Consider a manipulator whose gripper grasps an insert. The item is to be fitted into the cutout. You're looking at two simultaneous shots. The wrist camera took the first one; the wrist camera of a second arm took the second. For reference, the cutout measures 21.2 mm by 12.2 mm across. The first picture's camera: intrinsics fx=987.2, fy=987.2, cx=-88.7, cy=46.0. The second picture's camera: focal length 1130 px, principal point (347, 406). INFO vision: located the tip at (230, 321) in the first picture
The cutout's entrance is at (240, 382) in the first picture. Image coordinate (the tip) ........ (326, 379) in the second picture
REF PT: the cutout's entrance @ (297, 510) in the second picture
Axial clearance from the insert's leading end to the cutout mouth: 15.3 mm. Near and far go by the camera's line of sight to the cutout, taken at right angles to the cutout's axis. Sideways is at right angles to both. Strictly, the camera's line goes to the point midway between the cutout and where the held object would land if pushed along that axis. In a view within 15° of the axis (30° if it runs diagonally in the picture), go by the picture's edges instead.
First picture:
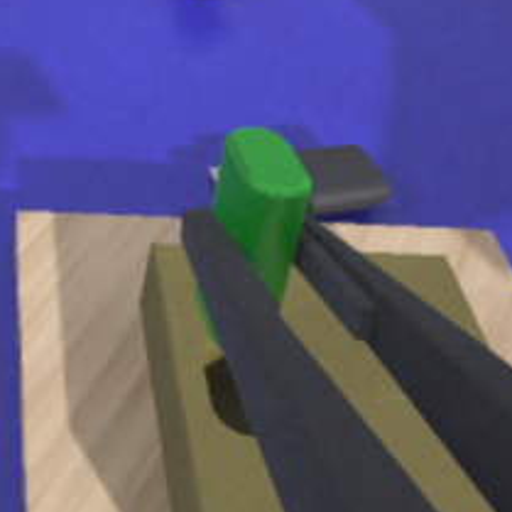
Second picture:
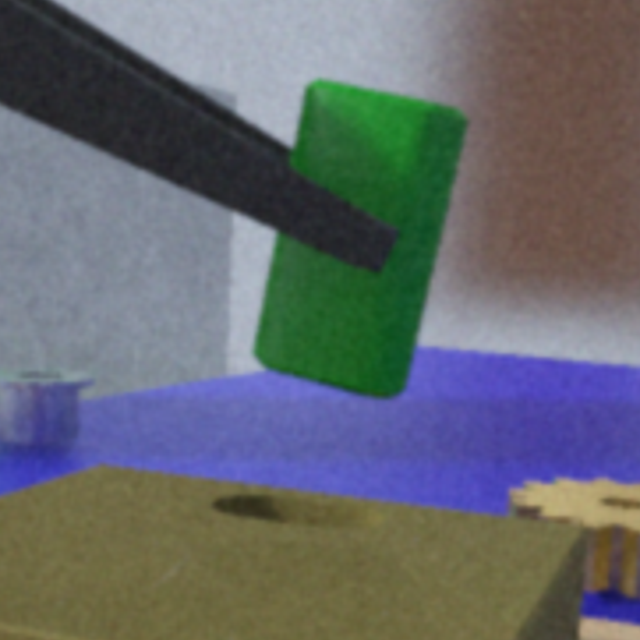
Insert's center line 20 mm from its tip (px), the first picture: (252, 226)
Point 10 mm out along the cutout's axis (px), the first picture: (251, 348)
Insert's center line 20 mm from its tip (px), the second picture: (362, 213)
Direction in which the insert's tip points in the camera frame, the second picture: [-0.21, 0.95, 0.22]
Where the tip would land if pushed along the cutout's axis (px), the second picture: (320, 504)
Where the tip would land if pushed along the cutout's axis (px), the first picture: (214, 374)

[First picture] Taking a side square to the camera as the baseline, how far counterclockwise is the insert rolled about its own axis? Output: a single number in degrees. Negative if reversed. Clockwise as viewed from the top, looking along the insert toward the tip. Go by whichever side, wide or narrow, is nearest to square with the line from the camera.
23

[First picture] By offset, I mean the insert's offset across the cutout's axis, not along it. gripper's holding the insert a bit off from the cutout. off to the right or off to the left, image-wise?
to the left

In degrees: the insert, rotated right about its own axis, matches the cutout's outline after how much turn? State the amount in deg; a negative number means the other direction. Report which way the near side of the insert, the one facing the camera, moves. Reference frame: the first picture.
-3

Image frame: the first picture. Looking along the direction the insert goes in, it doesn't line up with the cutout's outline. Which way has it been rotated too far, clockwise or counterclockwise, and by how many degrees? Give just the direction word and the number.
counterclockwise 3

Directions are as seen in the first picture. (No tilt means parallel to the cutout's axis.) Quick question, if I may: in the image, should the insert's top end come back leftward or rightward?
It should come back 3° rightward.

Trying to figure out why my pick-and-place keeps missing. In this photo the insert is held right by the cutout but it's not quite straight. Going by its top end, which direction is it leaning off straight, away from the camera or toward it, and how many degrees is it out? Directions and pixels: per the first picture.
Away from the camera, 10°

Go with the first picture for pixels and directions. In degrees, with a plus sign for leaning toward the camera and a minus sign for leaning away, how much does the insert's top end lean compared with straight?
-10°

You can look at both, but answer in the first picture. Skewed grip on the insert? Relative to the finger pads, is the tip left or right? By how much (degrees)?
2° left

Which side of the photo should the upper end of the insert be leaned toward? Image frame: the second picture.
The left.

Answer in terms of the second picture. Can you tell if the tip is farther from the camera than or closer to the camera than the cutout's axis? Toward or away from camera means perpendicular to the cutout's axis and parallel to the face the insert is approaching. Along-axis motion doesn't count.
Farther
